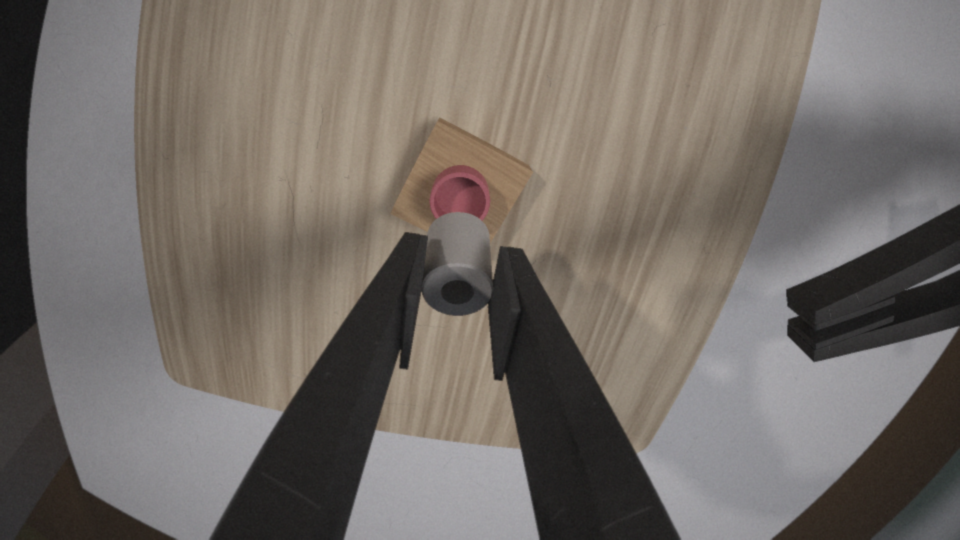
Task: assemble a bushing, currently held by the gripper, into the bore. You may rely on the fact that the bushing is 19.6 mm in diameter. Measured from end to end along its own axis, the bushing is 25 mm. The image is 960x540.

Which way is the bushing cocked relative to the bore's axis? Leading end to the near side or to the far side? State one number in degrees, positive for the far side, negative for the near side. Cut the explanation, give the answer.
-14

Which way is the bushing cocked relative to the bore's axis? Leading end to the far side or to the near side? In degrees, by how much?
14 degrees to the near side
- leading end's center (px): (458, 238)
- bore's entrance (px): (459, 202)
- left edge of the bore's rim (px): (433, 201)
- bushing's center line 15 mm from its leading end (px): (457, 269)
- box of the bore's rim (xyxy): [433, 177, 485, 226]
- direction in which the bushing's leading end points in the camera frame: [-0.03, -0.65, 0.76]
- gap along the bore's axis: 36.8 mm
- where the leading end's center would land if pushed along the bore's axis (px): (459, 202)
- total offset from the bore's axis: 0.2 mm
